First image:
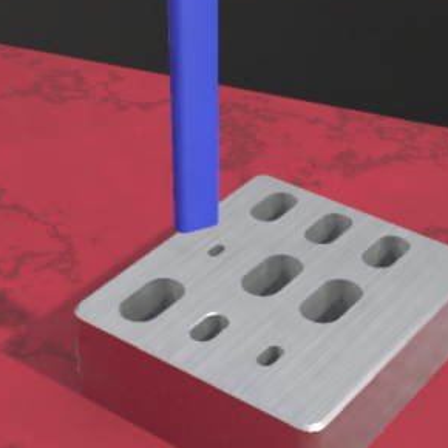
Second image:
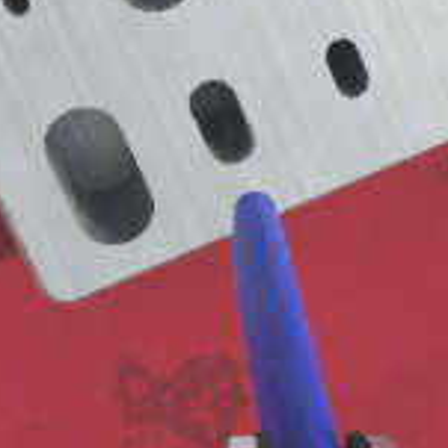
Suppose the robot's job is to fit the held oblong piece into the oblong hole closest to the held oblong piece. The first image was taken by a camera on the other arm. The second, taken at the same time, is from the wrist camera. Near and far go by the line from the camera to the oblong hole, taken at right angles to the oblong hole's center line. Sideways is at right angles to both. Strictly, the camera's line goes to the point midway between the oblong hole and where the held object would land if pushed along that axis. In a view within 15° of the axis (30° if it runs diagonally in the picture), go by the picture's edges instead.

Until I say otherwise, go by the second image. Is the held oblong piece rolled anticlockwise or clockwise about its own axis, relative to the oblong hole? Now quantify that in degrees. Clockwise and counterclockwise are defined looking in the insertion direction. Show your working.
Across its tip, its midline runs from x=232, y=233 to x=275, y=235
Matched to the oblong hole, that would run from x=234, y=242 to x=273, y=227
So it's rolled about 25° clockwise
Final answer: clockwise, 25°
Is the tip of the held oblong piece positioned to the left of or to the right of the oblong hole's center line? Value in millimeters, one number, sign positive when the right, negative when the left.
-3.5
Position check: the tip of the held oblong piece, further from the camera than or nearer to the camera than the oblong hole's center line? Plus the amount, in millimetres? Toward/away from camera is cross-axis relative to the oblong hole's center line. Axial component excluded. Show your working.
The second image: tip at x=253, y=234, oblong hole at x=222, y=123
The first image: tip at x=196, y=225, oblong hole at x=209, y=326
Let g be the gap along the axis, d the offset away from the second image's camera, and s the offset to the right in the second image
s ≈ -3.5 mm
In the second image it looks 15.7 mm out along the axis: 0.34 g + 0.94 d + 0.02 s = 15.7
In the first image it looks 27.4 mm out along the axis: 0.79 g - 0.53 d - 0.31 s = 27.4
Solving: g = 35.9 mm, d = 3.8 mm
Final answer: further, 3.8 mm
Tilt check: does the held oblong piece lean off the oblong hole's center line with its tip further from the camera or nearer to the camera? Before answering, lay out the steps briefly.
Tip at x=253, y=234
50 mm back along its center line: x=289, y=402
If it were straight, that would be at x=340, y=405
The difference has a component of 23.2 px nearer to the camera
At about 8.25 px/mm, that's 23.2 / 8.25 = 2.8 mm
Its tail end leans asin(2.8 / 50) = 3° that way, so its tip points further from the camera
Final answer: further
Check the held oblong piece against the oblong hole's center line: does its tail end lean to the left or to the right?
left
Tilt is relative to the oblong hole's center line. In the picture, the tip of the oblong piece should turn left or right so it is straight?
left
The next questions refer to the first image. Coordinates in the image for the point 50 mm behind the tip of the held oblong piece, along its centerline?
x=193, y=42
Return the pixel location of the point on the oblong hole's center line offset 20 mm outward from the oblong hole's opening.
x=212, y=271
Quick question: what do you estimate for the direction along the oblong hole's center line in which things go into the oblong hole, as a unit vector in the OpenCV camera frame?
[-0.01, 0.74, 0.67]
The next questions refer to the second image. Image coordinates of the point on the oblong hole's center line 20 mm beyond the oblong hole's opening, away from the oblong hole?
x=244, y=163
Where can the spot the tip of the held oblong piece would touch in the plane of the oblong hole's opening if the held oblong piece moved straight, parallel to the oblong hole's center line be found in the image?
x=212, y=152
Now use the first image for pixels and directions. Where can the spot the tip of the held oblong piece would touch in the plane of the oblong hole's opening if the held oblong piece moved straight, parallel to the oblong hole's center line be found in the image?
x=192, y=328
